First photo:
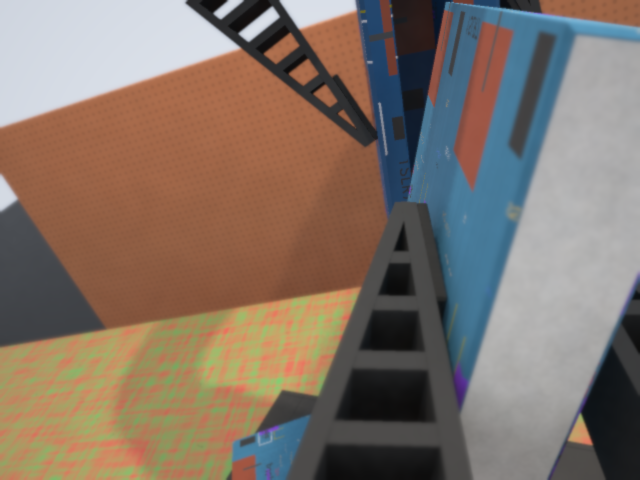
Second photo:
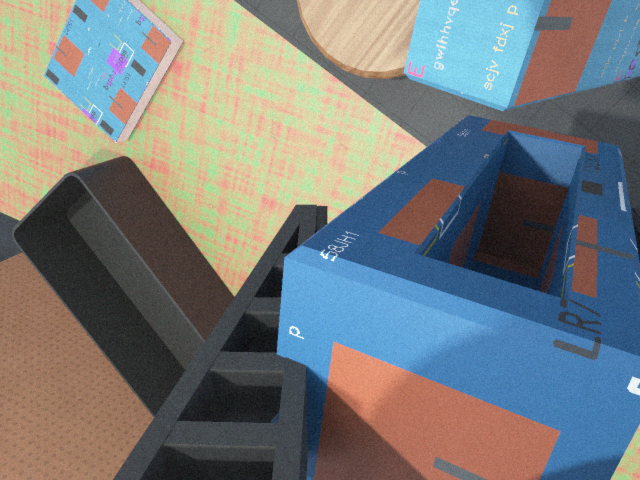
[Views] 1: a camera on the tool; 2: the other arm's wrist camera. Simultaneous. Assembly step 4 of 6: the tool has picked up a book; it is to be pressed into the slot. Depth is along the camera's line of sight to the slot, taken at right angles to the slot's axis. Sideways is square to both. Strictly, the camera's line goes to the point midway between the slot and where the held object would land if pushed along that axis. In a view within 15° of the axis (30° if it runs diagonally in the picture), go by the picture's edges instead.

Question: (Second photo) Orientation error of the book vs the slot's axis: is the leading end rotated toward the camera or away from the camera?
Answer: Away

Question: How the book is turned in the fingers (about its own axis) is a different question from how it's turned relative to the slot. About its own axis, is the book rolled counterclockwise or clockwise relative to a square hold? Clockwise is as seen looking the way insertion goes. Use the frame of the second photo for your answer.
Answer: Clockwise

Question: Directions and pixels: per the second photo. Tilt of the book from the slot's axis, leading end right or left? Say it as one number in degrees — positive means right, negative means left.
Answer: -4

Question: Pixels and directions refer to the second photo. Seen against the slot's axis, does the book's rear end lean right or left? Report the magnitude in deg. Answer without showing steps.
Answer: Right, 4°

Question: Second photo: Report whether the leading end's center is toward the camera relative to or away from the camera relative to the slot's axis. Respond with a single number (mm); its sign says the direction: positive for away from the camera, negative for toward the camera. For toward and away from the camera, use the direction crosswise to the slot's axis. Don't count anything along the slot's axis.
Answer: 11

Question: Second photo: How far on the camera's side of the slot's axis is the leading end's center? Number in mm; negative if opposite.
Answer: -11

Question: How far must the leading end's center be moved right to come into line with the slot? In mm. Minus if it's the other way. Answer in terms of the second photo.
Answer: 0

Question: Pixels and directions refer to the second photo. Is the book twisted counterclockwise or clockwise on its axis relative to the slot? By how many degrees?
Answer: Clockwise, 17°

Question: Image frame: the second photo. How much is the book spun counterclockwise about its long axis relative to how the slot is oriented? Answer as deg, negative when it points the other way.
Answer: -17

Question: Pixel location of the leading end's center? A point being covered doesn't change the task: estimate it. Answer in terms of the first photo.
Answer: (444, 150)

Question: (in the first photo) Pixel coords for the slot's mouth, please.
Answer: (430, 103)

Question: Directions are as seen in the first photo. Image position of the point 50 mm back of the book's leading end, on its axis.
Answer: (467, 210)

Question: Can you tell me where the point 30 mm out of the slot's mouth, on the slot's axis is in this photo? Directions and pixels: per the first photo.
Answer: (447, 126)

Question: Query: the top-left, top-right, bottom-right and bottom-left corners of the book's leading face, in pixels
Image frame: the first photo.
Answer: (448, 3), (503, 9), (440, 268), (397, 262)

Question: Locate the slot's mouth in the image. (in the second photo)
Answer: (527, 182)

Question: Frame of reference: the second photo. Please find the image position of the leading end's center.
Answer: (560, 75)

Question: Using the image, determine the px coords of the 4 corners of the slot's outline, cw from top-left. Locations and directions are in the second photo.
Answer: (510, 131), (583, 145), (565, 297), (419, 252)

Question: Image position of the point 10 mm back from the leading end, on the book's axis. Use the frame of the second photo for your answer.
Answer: (581, 21)

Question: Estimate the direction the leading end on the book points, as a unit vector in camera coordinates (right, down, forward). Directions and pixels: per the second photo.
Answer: [-0.15, 0.85, 0.51]

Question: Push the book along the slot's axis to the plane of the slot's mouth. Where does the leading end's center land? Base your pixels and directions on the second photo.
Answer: (532, 168)

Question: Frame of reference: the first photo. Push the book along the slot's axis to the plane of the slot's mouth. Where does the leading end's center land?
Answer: (433, 133)

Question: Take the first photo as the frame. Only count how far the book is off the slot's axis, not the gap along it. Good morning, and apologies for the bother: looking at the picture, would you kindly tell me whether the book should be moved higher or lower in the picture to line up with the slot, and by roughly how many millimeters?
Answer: Higher, by 11 mm

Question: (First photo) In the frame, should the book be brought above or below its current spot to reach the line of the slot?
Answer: Above
